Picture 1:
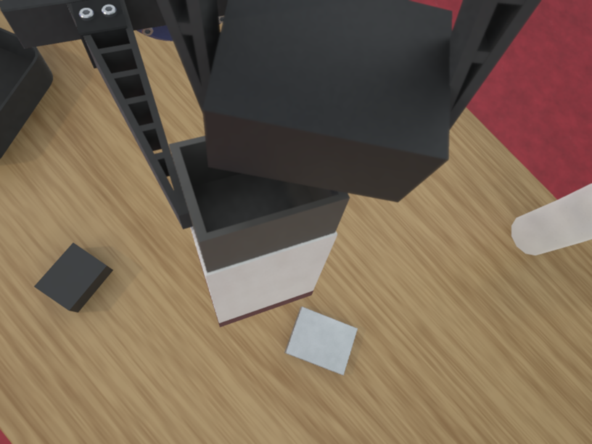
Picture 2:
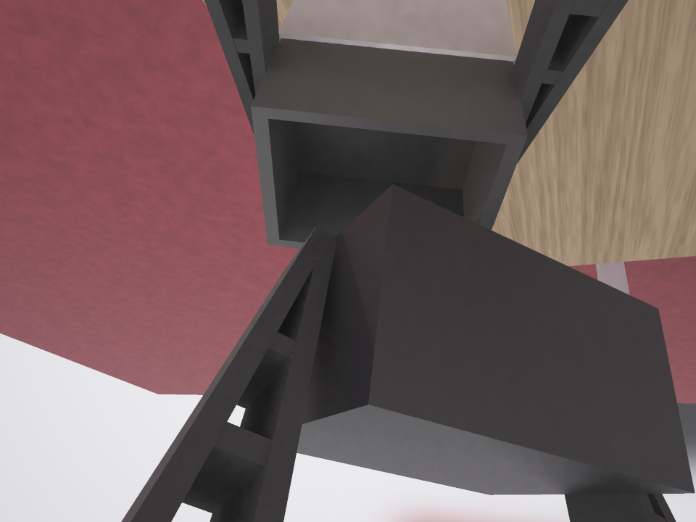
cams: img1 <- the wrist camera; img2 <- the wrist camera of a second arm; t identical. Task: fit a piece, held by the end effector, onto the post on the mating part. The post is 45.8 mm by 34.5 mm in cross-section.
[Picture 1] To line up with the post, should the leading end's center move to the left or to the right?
Left
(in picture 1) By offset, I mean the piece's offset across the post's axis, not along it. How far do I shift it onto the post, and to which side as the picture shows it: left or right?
14 mm to the left
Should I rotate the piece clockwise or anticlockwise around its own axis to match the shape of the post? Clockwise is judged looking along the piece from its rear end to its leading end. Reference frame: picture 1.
Anticlockwise
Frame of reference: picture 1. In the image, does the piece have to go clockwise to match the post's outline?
No.
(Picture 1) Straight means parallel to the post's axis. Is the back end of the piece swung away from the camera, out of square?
No
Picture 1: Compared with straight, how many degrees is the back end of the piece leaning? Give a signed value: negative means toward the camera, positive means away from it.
-10°
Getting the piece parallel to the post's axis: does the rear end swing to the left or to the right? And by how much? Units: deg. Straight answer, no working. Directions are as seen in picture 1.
Left, 4°
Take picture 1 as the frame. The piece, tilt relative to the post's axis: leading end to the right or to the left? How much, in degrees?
Left, 4°
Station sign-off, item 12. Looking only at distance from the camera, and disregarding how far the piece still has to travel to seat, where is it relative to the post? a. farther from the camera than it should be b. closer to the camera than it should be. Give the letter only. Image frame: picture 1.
a
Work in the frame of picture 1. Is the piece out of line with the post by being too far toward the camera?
No
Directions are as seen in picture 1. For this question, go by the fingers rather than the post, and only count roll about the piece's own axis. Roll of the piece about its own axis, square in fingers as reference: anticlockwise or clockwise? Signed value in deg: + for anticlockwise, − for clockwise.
-1
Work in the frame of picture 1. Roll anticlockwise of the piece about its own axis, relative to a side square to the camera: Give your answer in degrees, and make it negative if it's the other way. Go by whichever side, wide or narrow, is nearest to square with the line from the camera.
12
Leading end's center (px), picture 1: (314, 120)
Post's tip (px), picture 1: (258, 170)
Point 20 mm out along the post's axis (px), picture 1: (259, 127)
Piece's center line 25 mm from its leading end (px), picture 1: (337, 60)
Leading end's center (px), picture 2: (454, 297)
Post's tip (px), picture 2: (378, 198)
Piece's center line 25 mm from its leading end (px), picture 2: (449, 454)
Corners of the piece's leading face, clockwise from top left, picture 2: (278, 288), (392, 182), (658, 306), (488, 360)
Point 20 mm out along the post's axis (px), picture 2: (368, 279)
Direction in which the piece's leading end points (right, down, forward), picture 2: [0.13, -0.86, 0.49]
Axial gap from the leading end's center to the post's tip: 20 mm
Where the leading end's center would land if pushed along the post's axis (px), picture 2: (452, 214)
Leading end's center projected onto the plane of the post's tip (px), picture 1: (305, 163)
